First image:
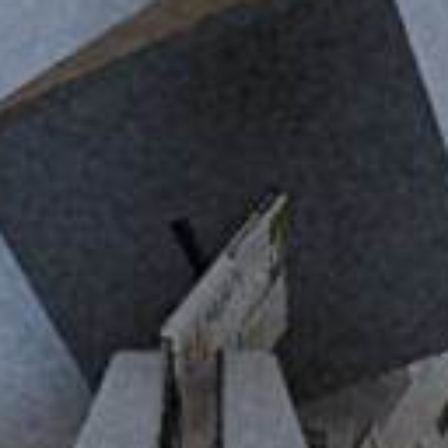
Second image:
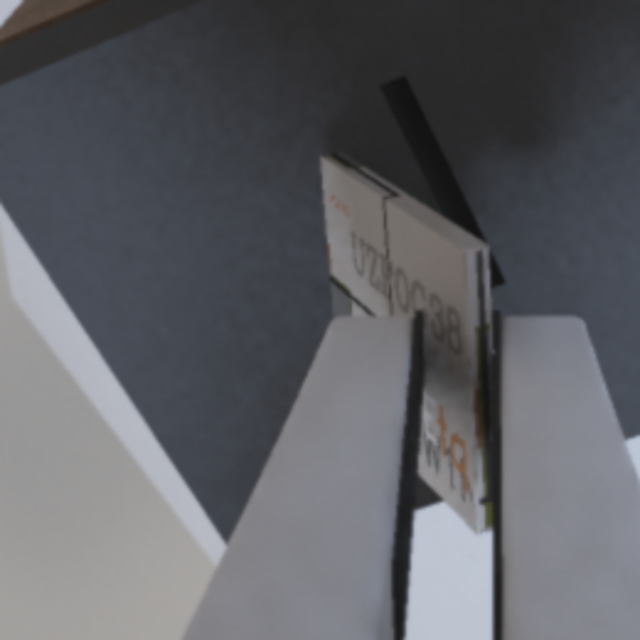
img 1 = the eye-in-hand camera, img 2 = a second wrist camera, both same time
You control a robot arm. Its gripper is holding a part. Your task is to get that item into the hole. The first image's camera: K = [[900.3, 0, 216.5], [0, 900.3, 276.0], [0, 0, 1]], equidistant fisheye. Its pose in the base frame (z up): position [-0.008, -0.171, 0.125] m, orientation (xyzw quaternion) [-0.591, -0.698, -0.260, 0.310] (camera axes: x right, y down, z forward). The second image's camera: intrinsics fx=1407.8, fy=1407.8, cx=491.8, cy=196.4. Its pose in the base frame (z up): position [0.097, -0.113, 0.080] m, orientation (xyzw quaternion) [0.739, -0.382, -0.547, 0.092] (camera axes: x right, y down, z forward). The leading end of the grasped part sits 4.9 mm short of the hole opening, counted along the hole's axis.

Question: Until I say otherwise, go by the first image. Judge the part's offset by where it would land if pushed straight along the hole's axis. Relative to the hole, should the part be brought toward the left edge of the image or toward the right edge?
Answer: It should be brought toward the left edge.

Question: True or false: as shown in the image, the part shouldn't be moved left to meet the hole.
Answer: False

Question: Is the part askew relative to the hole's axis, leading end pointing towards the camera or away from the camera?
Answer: Towards

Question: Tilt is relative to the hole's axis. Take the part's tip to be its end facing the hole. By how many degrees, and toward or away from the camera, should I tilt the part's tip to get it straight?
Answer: 10 degrees, away from the camera.

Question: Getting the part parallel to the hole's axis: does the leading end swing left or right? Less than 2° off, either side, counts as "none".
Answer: Left

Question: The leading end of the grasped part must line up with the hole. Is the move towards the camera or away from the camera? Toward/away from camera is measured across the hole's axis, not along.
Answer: Away

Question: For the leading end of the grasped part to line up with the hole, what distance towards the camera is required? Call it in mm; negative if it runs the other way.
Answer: -6.1

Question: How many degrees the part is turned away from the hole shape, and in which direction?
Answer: 23° clockwise

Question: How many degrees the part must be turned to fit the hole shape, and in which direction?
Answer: 23° counterclockwise
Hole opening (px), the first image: x=210, y=287
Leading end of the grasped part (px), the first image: x=279, y=262
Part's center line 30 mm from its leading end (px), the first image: x=184, y=396
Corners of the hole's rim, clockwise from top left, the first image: x=169, y=222, x=186, y=216, x=248, y=346, x=232, y=352
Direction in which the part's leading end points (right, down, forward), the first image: [0.44, -0.56, 0.70]
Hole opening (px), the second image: x=445, y=188
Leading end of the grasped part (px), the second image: x=339, y=273
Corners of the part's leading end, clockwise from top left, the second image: x=319, y=155, x=340, y=152, x=358, y=385, x=338, y=389
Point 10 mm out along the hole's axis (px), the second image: x=441, y=238
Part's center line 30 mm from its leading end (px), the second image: x=472, y=386
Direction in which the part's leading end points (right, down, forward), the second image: [-0.44, -0.25, 0.86]
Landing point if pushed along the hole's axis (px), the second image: x=344, y=248
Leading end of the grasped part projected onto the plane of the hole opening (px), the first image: x=277, y=247
